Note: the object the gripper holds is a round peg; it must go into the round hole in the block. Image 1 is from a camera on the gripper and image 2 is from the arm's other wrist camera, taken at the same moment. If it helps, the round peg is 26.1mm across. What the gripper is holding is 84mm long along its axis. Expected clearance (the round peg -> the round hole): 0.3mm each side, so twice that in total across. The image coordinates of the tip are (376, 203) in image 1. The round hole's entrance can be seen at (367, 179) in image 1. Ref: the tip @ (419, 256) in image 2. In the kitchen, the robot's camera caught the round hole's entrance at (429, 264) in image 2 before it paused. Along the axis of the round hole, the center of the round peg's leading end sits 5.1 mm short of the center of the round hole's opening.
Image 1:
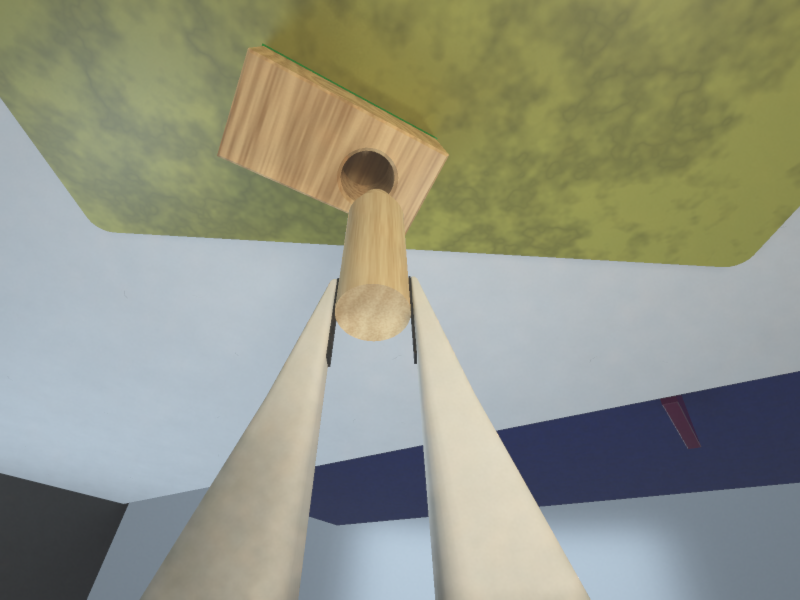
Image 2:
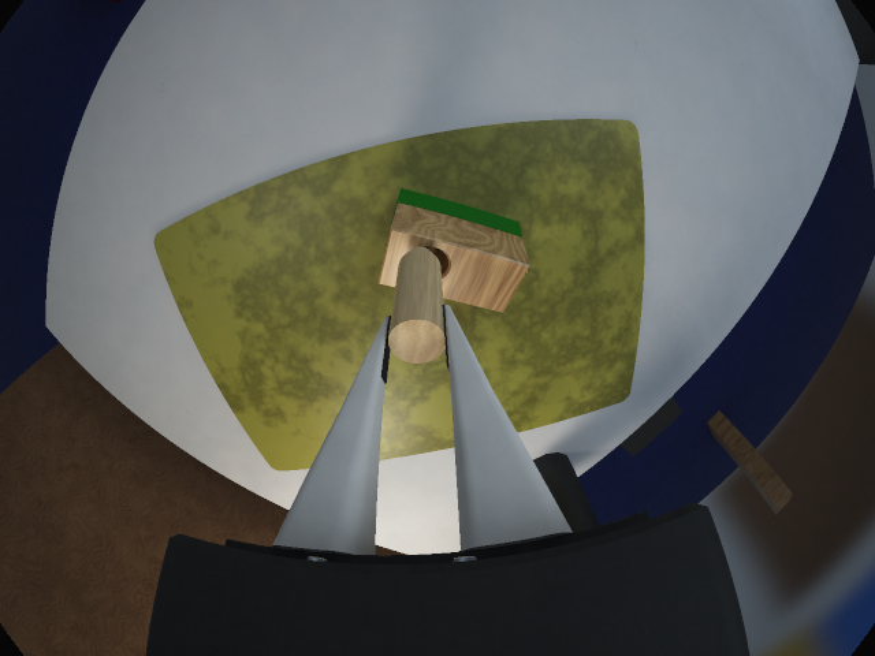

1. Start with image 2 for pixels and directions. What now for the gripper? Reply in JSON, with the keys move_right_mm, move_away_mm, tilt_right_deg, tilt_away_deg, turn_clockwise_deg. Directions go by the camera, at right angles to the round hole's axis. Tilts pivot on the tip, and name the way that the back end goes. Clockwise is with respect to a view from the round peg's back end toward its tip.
{"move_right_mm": 6.5, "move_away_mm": 9.1, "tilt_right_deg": -2, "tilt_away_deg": 8, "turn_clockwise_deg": 0}
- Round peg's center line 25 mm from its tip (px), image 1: (375, 228)
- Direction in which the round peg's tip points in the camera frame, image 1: [-0.03, -0.63, 0.78]
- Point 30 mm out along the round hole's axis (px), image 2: (427, 293)
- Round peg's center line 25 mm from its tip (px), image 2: (419, 275)
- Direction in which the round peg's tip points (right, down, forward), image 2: [-0.03, -0.63, 0.78]
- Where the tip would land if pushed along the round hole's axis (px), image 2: (420, 252)
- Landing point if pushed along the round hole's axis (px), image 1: (375, 200)
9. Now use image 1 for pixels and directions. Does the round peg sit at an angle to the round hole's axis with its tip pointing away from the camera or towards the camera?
Towards
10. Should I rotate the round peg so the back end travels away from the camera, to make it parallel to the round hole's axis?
No
